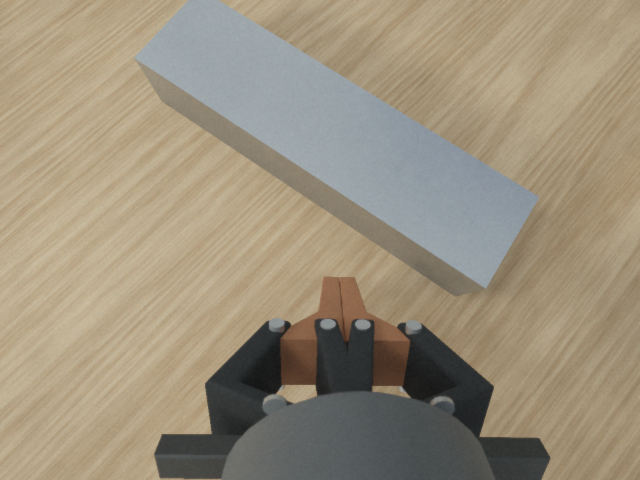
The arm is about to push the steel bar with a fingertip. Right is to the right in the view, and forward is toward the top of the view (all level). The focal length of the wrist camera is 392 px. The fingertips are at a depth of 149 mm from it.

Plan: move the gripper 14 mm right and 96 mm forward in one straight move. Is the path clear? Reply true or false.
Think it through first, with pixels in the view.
Path of the gripper's tip: [338, 297] to [367, 77]
Height above the table: 25 mm to 25 mm
After 28 mm, a finger hits the steel bar at [362, 206].
Answer: false

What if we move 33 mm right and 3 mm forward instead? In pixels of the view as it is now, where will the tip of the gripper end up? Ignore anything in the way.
[423, 288]

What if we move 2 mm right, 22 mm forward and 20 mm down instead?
[338, 251]

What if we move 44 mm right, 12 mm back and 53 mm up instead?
[534, 325]

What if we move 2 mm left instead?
[333, 297]

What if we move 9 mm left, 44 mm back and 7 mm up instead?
[313, 425]

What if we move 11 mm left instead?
[309, 296]

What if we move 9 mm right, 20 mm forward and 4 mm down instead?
[360, 247]
